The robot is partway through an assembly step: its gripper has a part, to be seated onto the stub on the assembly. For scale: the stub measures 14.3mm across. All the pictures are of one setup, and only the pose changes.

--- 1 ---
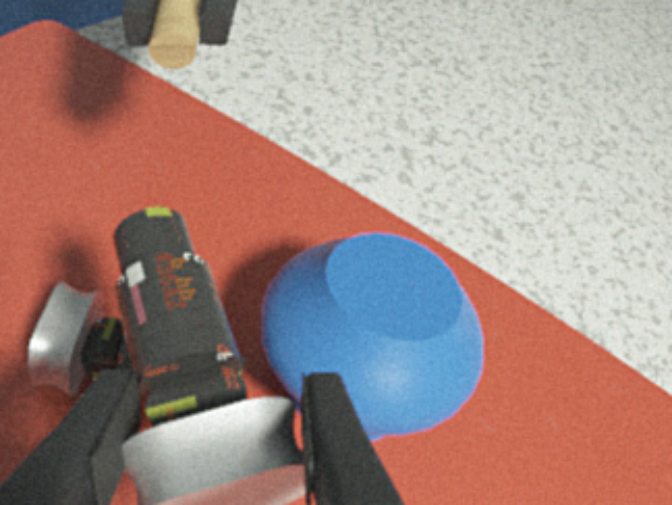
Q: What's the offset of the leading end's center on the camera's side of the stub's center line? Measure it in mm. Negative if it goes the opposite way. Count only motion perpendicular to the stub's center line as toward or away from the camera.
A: -6
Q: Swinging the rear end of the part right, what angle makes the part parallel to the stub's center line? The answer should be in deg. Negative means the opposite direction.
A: -18

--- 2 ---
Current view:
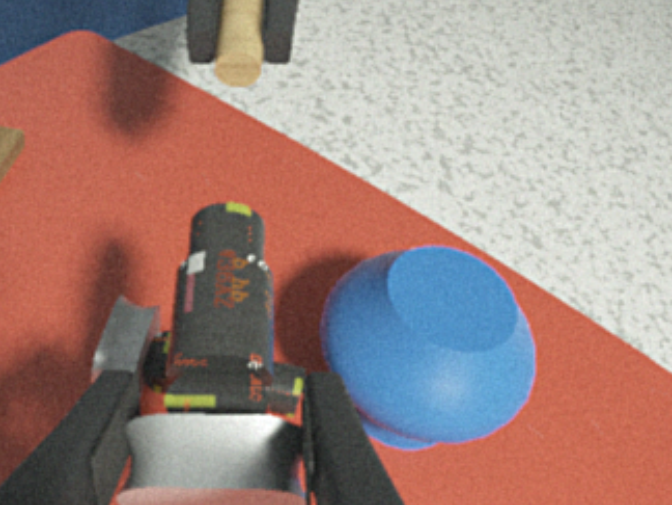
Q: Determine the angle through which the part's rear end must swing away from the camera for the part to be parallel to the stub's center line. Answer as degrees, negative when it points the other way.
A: 0
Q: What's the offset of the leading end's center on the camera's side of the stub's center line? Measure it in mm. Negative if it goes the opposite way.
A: 0
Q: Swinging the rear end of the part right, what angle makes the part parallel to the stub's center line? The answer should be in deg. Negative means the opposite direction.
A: 0

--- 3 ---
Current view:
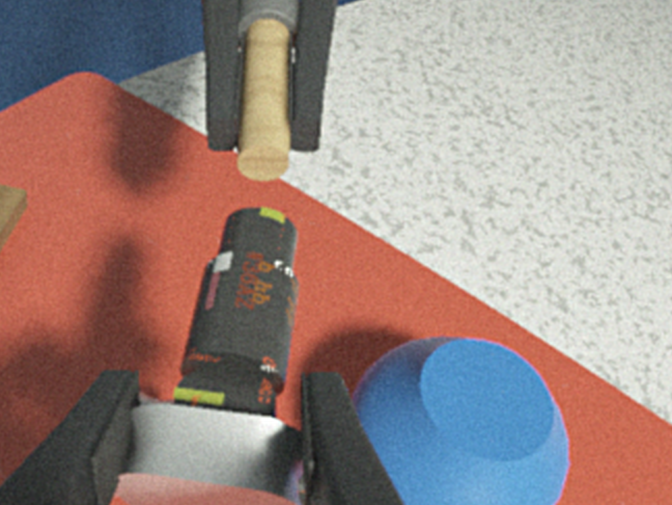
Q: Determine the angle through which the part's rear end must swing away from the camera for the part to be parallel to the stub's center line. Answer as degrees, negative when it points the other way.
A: 2
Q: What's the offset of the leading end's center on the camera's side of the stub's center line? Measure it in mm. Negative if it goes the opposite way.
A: 2
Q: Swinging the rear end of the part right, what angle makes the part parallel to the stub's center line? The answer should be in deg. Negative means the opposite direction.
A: 8

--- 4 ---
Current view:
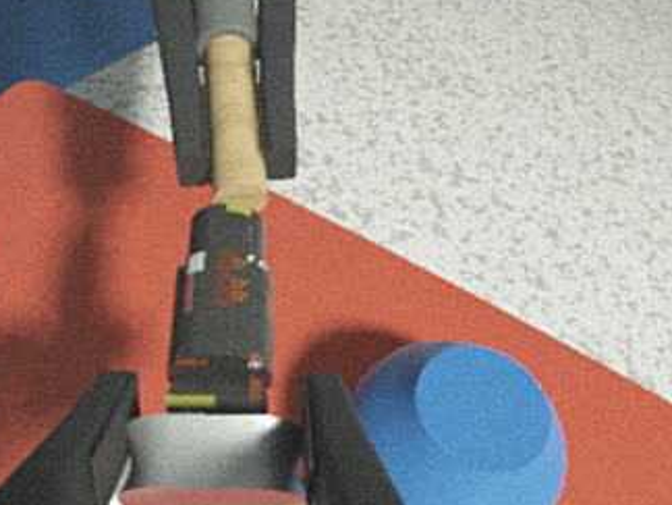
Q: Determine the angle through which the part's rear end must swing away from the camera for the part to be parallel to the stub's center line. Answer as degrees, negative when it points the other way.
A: 3
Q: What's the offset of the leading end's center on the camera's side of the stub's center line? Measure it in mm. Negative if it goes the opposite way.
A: 3
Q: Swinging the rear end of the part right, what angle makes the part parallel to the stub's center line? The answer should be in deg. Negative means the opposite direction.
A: 6

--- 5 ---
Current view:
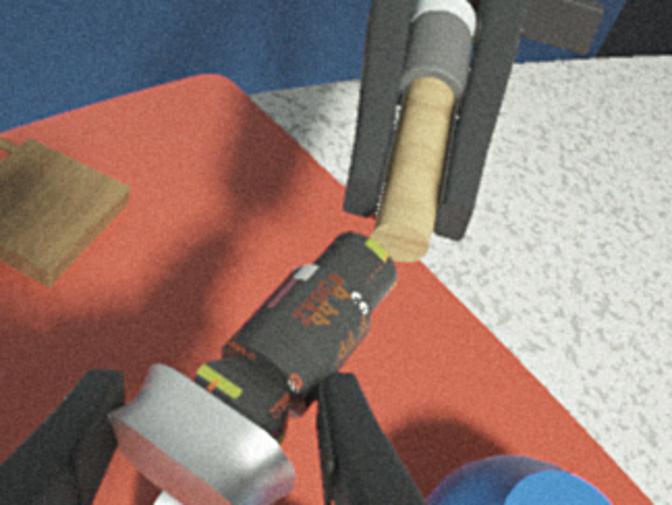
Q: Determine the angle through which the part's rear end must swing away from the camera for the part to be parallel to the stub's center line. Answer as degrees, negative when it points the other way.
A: 1
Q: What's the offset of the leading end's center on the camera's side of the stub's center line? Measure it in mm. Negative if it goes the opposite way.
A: -5
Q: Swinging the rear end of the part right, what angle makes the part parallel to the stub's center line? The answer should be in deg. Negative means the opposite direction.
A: 21
